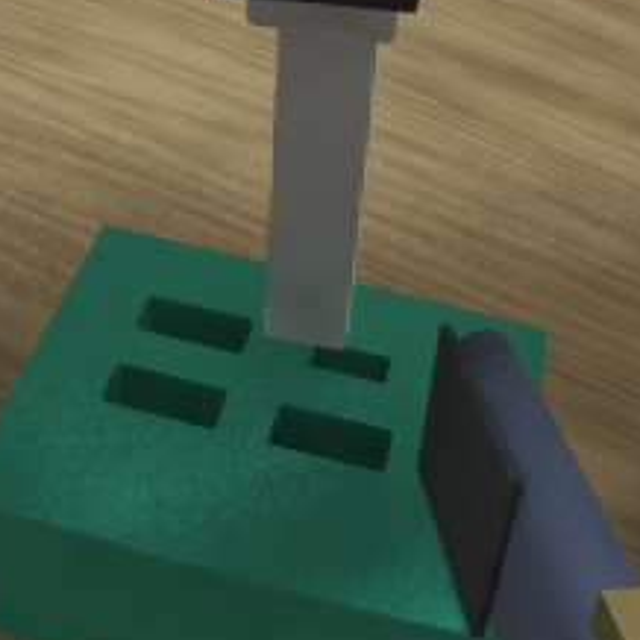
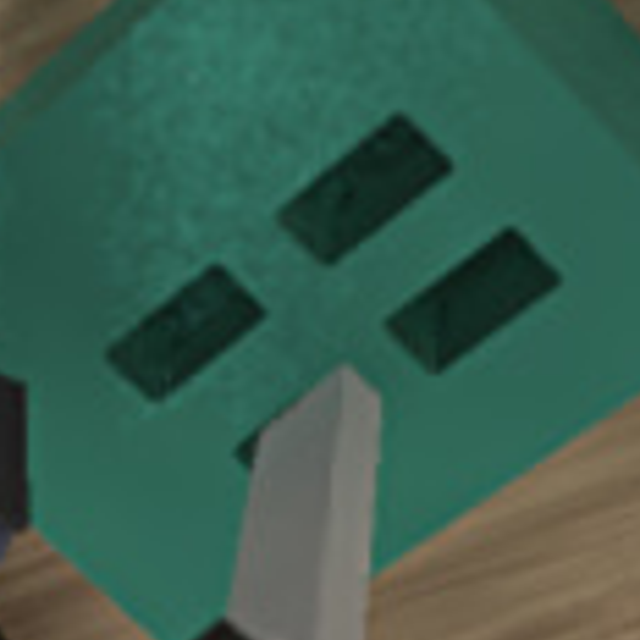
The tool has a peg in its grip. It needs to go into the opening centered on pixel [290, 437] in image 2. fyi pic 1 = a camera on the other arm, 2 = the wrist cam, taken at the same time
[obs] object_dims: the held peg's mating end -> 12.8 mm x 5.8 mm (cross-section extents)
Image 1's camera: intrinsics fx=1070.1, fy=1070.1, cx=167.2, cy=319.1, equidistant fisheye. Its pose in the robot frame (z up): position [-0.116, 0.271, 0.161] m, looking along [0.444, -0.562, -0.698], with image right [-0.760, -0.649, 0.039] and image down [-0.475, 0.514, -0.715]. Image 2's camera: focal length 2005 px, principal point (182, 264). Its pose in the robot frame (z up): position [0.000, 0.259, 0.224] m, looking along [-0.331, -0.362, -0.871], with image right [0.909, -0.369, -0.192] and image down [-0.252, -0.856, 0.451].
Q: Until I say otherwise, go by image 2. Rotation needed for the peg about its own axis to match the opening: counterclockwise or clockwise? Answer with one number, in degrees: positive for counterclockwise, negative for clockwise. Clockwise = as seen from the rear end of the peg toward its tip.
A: -1
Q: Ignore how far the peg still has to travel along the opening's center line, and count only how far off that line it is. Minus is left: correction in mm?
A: -2.5 mm
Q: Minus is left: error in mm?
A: 2.5 mm
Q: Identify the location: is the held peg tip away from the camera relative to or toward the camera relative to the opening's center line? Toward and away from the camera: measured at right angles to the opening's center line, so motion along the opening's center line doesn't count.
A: toward
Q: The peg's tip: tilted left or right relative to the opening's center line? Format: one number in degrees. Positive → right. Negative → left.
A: -3
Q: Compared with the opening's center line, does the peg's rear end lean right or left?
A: right
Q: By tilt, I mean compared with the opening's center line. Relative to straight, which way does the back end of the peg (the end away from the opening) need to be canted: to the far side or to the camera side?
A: Far side
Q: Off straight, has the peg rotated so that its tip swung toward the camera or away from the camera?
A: Away from the camera
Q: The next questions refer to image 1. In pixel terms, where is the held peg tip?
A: (306, 334)
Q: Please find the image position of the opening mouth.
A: (350, 361)
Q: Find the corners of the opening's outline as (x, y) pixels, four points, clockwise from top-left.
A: (315, 339), (392, 358), (386, 384), (307, 365)
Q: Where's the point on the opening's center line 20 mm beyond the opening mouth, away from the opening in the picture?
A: (371, 269)
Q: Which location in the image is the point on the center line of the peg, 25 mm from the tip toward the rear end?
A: (317, 204)
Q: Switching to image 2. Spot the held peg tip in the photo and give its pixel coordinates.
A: (320, 413)
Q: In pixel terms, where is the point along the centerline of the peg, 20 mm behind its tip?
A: (307, 516)
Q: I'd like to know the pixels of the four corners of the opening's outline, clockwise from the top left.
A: (229, 450), (314, 386), (352, 424), (267, 487)
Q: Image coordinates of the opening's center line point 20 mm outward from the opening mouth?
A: (261, 542)
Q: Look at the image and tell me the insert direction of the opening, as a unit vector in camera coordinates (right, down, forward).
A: [0.19, -0.45, 0.87]
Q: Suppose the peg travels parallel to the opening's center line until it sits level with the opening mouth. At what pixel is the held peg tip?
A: (327, 385)
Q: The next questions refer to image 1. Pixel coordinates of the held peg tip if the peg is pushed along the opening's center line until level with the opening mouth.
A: (301, 359)
